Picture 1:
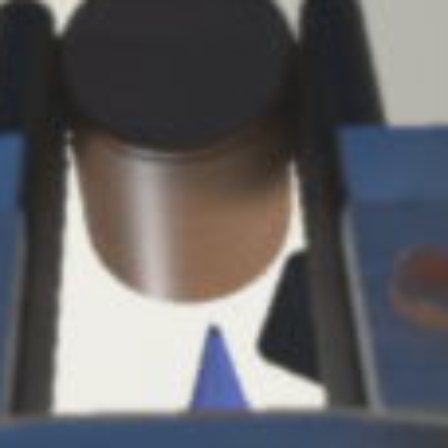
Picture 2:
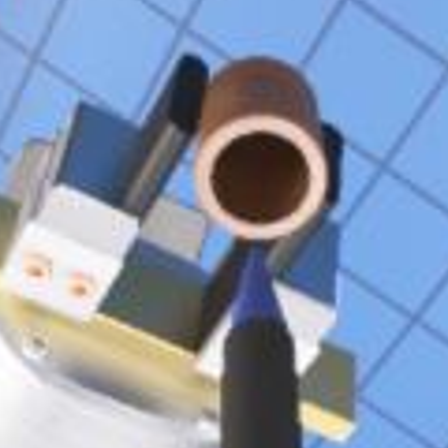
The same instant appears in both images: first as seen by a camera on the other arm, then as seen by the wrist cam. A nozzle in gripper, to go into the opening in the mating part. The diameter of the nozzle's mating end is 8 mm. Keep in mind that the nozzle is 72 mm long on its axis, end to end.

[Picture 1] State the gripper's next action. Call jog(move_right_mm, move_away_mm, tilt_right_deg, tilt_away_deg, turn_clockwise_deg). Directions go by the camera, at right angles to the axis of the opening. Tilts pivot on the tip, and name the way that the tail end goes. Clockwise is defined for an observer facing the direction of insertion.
jog(-1.9, -1.4, 0, 0, 0)
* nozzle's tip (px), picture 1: (213, 329)
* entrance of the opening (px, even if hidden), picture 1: (187, 211)
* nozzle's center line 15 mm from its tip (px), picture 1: (217, 384)
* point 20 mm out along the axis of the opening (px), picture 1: (195, 306)
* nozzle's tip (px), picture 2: (256, 253)
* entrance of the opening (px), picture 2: (260, 179)
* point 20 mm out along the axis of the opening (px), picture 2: (262, 238)
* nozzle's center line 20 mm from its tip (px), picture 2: (258, 329)
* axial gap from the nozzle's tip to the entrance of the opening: 29.0 mm
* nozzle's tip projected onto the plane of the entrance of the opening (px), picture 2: (254, 165)
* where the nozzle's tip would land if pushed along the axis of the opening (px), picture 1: (206, 197)

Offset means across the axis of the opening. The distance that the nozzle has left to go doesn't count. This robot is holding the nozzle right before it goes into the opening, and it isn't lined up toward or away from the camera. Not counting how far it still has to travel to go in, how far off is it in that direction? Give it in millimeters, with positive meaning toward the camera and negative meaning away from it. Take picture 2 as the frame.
+2.2 mm

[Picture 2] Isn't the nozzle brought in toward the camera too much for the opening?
Yes
